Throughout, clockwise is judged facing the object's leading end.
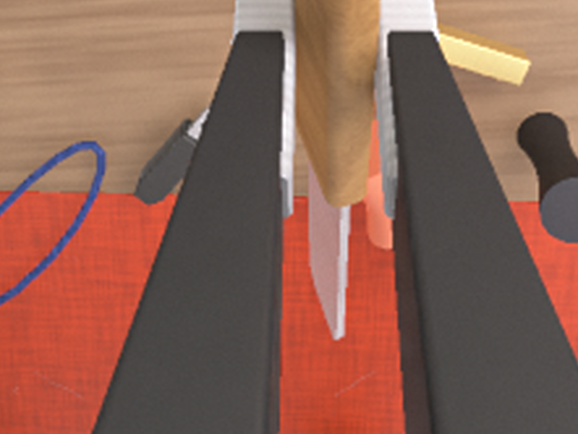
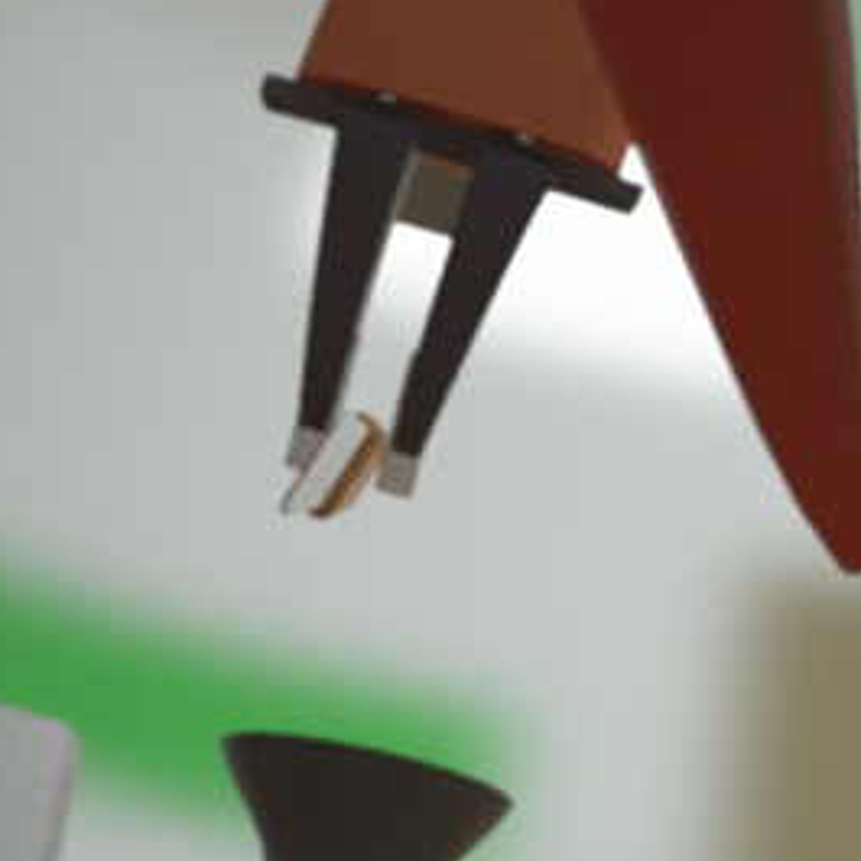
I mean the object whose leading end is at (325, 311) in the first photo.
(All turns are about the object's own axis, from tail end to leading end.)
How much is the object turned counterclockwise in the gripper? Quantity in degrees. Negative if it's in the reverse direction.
-19.6
